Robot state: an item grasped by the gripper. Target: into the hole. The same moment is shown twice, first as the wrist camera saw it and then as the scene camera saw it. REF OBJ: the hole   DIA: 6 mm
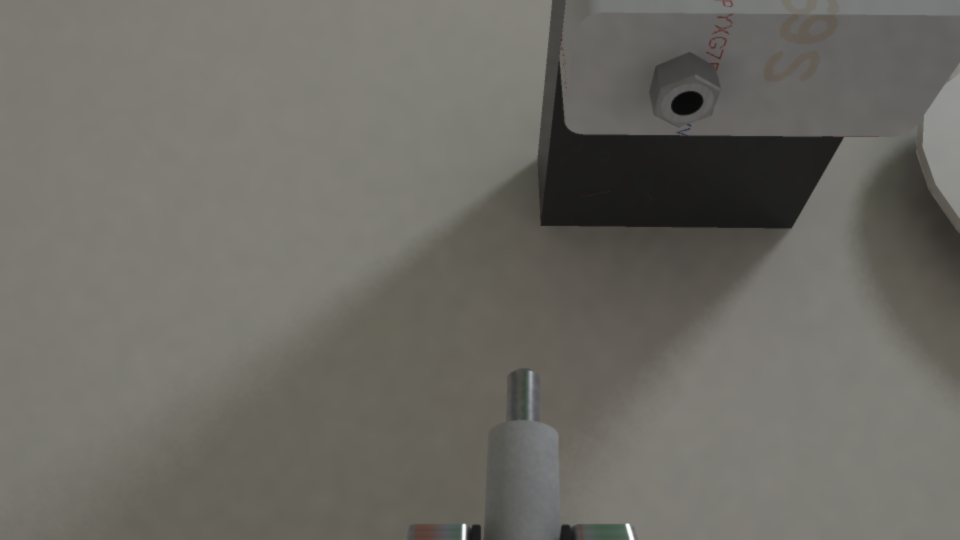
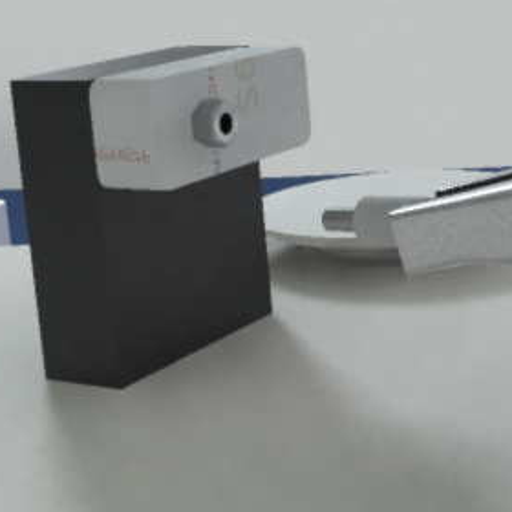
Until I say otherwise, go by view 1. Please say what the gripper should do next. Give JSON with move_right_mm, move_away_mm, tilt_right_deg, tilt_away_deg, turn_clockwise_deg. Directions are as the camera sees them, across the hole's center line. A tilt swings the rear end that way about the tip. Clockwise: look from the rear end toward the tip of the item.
{"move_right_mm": 33.9, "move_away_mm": -8.7, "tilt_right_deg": 1, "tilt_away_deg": 2, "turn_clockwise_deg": 0}
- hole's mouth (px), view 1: [687, 103]
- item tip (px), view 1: [523, 373]
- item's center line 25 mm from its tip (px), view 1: [522, 526]
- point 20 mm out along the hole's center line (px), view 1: [705, 181]
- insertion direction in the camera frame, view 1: [0.01, -0.81, 0.58]
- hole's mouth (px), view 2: [225, 123]
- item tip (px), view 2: [326, 219]
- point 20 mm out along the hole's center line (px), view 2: [289, 124]
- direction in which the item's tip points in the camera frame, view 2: [-0.85, 0.00, 0.53]
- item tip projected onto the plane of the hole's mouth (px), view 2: [157, 209]
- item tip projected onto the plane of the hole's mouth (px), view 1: [518, 162]
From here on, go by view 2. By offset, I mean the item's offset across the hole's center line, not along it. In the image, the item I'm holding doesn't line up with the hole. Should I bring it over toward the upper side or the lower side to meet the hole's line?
upper
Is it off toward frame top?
No
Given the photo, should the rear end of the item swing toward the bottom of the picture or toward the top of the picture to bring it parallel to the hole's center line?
down
